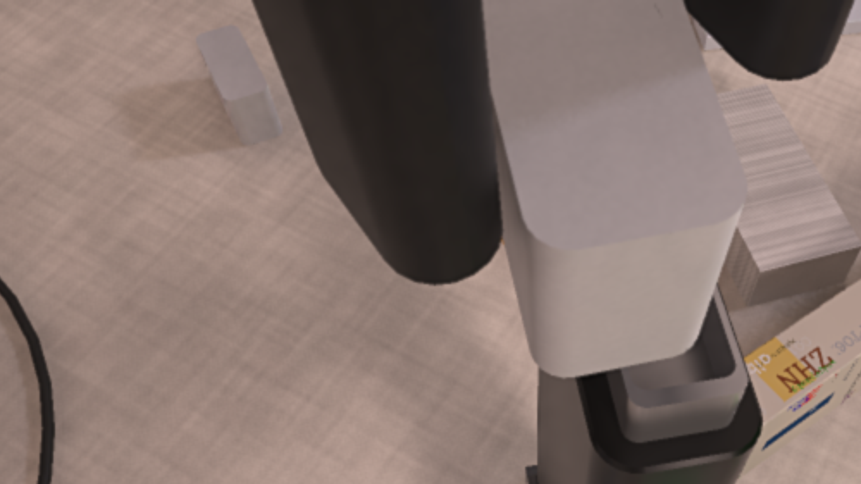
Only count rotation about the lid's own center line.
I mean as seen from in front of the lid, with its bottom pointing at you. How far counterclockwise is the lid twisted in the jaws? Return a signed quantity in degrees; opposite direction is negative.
22.3
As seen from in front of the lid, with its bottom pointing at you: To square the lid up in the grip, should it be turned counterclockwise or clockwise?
Clockwise
